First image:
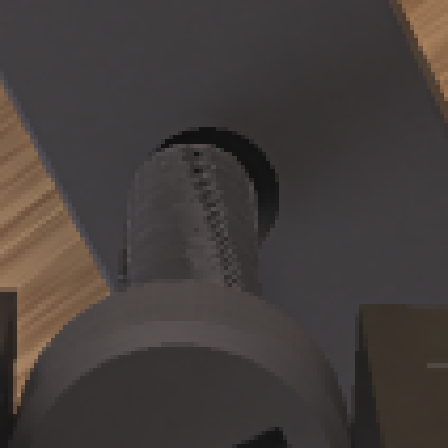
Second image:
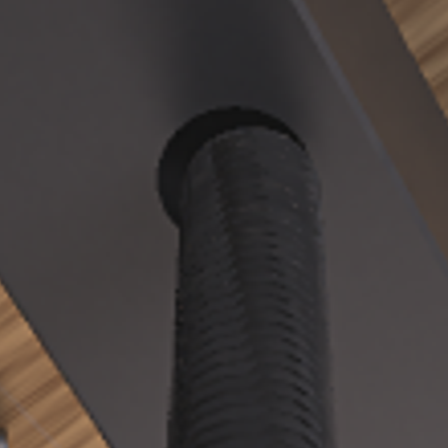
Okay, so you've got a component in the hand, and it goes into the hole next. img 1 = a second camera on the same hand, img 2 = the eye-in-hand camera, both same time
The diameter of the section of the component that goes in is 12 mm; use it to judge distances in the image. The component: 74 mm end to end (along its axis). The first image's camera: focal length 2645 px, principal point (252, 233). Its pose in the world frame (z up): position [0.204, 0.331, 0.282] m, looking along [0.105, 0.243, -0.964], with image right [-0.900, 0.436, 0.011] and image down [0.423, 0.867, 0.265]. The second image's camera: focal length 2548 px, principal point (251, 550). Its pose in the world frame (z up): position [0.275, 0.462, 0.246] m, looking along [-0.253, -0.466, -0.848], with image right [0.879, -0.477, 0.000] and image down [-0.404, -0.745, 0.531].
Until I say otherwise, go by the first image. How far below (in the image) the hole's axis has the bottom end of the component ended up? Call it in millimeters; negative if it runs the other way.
0.0
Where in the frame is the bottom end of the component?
(192, 203)
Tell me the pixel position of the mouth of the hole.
(208, 197)
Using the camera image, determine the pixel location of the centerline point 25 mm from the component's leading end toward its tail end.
(189, 280)
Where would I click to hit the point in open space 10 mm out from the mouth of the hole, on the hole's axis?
(207, 225)
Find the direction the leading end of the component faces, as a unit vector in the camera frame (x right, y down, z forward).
[-0.01, -0.26, 0.96]
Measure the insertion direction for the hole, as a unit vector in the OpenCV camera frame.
[-0.01, -0.26, 0.96]
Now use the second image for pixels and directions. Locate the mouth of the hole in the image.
(235, 180)
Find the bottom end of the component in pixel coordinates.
(251, 190)
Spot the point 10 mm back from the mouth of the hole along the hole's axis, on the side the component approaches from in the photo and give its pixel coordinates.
(234, 230)
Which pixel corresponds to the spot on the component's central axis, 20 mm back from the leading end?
(251, 297)
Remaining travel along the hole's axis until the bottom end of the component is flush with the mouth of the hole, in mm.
2.2 mm
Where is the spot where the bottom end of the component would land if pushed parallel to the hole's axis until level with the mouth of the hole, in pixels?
(251, 179)
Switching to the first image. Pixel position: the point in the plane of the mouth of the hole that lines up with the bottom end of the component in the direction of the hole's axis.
(193, 197)
